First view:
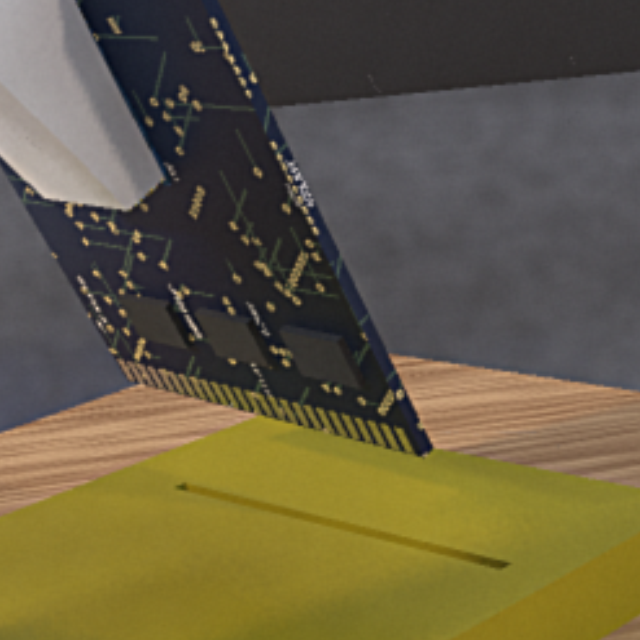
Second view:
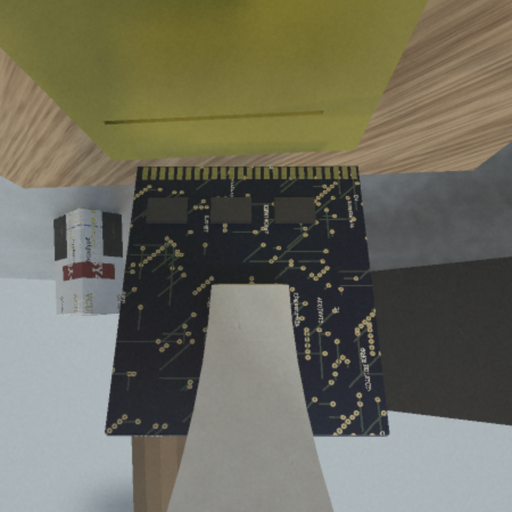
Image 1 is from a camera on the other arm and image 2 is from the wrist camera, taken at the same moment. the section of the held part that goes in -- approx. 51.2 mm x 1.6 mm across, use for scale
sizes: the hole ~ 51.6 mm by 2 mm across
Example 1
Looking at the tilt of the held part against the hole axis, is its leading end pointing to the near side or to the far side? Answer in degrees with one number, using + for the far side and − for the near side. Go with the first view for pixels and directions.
18
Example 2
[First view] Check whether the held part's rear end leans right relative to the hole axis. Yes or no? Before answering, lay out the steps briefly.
Leading end at [267, 412]
30 mm back along its center line: [154, 204]
If it were straight, that would be at [238, 155]
The difference has a component of 85.4 px left
At about 9.23 px/mm, that's 85.4 / 9.23 = 9.3 mm
Its rear end leans asin(9.3 / 30) = 18° that way, so its leading end points right
Answer: No
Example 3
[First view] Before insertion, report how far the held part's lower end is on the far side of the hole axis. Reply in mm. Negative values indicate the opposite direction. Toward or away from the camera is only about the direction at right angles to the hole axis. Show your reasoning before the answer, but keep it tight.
The first view: leading end at [267, 412], hole at [328, 522]
The second view: leading end at [247, 168], hole at [212, 117]
Let g be the gap along the axis, d the offset away from the first view's camera, and s the offset to the right in the first view
s ≈ -5.4 mm
In the first view it looks 13.3 mm out along the axis: 0.94 g + 0.35 d + 0.01 s = 13.3
In the second view it looks 7.9 mm across the axis (right is positive): 0.8 d - 0.6 s = 7.9
Solving: g = 12.0 mm, d = 5.8 mm
Answer: 5.8
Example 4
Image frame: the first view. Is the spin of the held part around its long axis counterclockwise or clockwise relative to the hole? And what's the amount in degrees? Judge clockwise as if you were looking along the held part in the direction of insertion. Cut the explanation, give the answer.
Clockwise, 3°
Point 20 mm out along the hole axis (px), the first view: [309, 354]
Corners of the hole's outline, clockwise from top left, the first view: [174, 488], [186, 483], [510, 562], [498, 569]
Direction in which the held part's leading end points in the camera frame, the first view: [0.39, 0.75, 0.53]
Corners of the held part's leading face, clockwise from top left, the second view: [140, 166], [355, 165], [354, 170], [141, 170]
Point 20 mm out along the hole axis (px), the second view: [214, 203]
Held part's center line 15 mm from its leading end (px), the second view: [247, 220]
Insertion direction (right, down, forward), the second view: [-0.03, -1.00, -0.02]
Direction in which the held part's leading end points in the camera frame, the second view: [0.00, -0.91, 0.41]
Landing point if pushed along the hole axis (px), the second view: [246, 116]
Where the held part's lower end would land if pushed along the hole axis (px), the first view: [279, 510]
